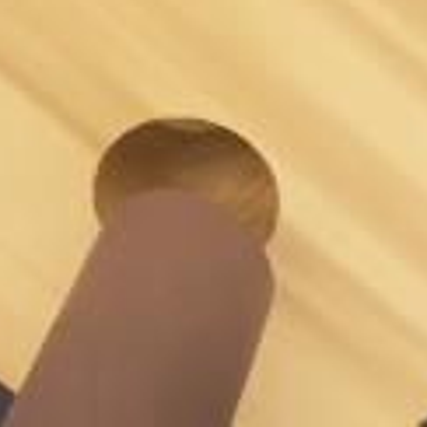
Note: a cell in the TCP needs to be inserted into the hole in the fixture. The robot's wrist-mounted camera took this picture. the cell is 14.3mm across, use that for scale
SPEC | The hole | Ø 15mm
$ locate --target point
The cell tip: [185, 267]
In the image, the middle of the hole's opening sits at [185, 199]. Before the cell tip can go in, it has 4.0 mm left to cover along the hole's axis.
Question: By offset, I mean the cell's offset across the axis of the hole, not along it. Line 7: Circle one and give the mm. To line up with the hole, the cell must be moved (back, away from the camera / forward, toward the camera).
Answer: Forward, toward the camera, 3.5 mm
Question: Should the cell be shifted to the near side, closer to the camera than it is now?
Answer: Yes
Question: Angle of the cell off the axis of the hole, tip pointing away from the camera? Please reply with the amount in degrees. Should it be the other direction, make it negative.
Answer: 0
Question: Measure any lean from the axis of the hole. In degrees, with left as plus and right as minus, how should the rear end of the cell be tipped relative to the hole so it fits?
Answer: -12°
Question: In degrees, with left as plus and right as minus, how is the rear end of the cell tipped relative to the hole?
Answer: +12°
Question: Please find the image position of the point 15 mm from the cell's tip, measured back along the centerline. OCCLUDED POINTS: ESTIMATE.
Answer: [135, 387]
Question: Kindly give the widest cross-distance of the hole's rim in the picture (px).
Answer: 189 px
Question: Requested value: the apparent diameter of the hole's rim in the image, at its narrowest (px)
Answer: 161 px
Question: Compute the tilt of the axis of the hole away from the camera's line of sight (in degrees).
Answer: 33 degrees
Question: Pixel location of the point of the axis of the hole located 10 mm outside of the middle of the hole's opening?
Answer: [181, 275]
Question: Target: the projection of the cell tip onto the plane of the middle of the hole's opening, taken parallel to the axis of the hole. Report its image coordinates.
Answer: [186, 237]
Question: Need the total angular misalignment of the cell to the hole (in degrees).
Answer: 12 degrees
